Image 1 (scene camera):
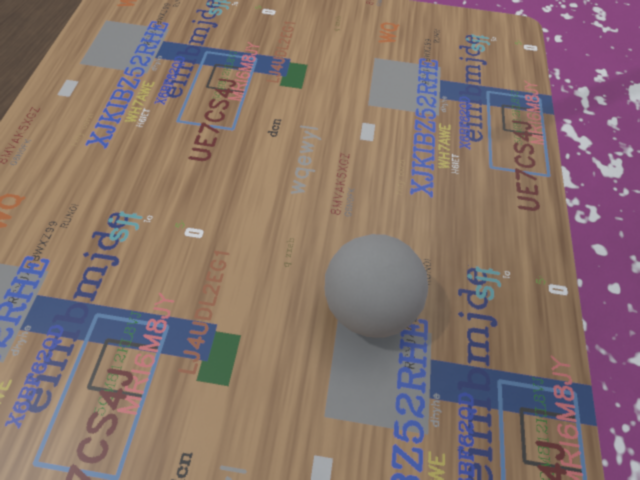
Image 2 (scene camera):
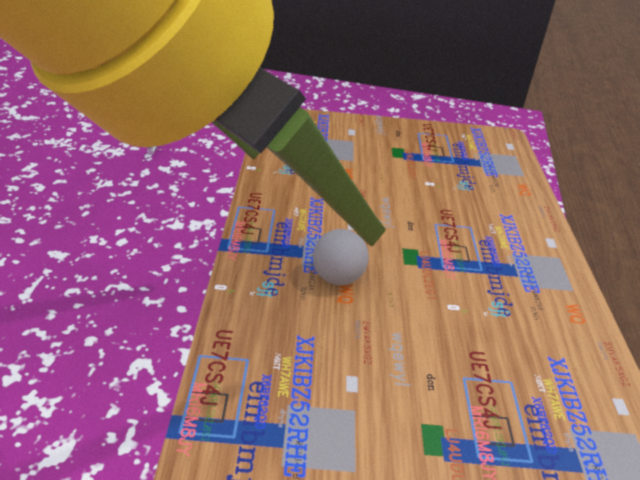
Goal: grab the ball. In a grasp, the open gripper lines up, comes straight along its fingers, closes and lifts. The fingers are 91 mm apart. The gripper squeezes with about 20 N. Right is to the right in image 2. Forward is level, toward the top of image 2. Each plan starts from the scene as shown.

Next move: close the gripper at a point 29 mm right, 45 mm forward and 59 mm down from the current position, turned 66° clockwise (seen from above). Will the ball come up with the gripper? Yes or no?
No

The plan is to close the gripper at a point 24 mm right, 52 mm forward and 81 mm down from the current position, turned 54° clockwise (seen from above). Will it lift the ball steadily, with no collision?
Yes

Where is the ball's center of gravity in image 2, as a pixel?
[340, 257]

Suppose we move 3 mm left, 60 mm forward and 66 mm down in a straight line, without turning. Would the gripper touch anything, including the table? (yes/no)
no

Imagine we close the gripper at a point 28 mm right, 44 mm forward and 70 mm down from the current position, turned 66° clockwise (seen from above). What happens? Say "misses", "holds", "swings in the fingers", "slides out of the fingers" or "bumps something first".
slides out of the fingers

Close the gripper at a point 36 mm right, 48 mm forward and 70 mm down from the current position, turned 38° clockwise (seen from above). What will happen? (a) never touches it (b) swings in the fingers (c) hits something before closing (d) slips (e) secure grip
d
